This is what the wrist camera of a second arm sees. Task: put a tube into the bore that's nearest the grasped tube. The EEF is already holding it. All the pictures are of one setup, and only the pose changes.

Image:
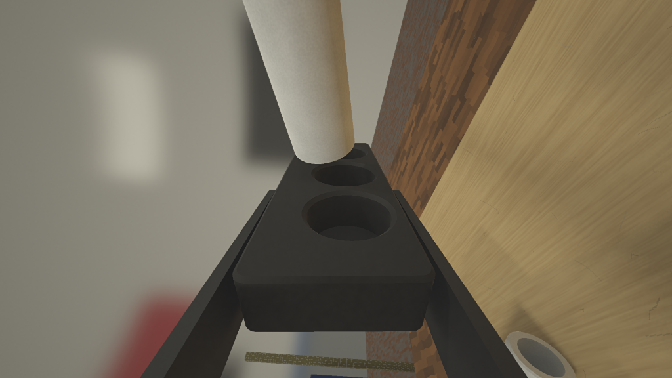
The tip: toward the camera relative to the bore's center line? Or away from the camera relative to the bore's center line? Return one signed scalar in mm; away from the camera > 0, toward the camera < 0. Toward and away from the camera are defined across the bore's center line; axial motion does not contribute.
1.6

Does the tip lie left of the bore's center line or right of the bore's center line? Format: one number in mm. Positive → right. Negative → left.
-11.7

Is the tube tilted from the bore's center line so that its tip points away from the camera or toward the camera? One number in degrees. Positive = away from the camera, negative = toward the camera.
20
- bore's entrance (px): (344, 172)

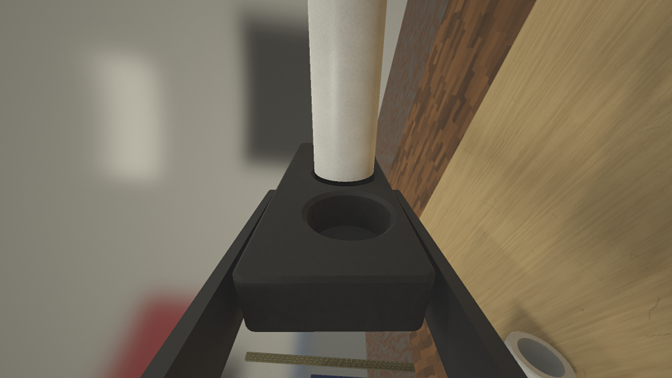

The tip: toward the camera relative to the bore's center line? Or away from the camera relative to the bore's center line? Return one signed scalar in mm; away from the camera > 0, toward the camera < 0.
0.1

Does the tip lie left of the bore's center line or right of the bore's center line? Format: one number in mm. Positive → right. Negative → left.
-0.4

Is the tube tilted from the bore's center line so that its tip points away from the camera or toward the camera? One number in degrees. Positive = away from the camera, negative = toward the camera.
0
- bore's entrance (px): (344, 172)
